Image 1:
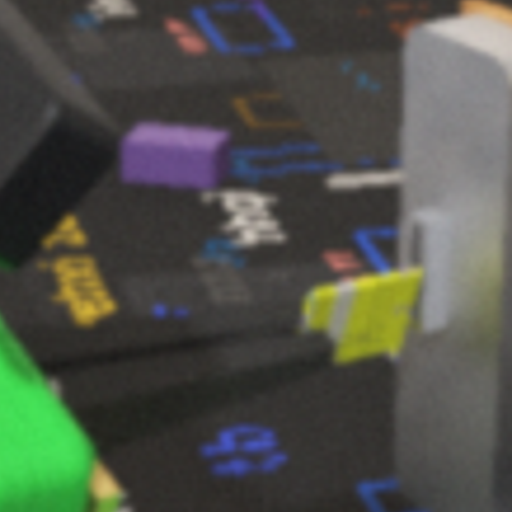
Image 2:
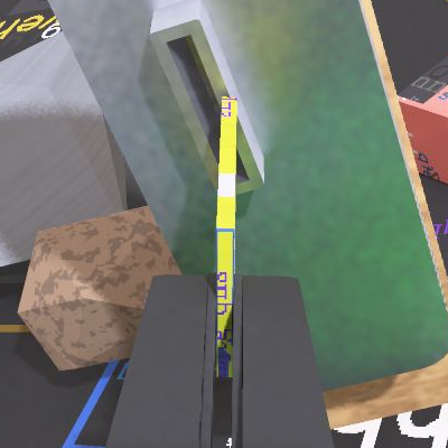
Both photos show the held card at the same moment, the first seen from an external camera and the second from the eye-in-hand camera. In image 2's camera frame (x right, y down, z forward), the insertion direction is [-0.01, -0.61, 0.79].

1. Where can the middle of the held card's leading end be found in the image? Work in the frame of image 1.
(410, 307)

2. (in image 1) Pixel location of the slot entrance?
(415, 273)

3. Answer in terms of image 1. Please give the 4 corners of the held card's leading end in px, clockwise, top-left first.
(419, 267), (423, 272), (401, 346), (396, 341)

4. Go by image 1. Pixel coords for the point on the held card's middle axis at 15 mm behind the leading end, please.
(359, 319)

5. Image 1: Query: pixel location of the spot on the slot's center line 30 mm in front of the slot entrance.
(313, 298)

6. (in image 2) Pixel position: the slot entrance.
(209, 114)

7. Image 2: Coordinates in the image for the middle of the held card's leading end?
(228, 167)

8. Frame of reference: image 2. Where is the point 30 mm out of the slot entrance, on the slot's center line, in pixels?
(203, 241)

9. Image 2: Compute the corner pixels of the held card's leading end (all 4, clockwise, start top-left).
(222, 96), (236, 96), (235, 232), (221, 232)

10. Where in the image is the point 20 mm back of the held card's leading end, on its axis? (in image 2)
(226, 249)

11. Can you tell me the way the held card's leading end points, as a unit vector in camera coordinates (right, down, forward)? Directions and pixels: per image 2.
[0.00, -0.60, 0.80]

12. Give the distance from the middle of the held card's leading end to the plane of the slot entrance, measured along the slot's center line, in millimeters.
1.2

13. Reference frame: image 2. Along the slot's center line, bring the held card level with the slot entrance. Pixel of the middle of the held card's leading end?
(229, 163)

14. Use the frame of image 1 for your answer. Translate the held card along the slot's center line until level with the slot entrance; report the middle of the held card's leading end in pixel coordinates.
(414, 306)

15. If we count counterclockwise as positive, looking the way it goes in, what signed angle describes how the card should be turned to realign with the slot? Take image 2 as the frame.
19.6°

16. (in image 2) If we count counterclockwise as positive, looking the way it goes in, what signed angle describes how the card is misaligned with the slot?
-19.6°

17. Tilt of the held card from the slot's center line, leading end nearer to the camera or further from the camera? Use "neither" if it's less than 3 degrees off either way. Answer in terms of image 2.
neither

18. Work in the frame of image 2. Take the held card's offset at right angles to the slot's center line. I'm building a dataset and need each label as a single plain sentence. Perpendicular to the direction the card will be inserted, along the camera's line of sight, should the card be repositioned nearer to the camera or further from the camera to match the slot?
It should be repositioned nearer to the camera.

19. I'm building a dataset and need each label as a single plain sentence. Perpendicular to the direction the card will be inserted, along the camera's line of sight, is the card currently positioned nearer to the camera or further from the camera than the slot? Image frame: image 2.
It is positioned further from the camera.
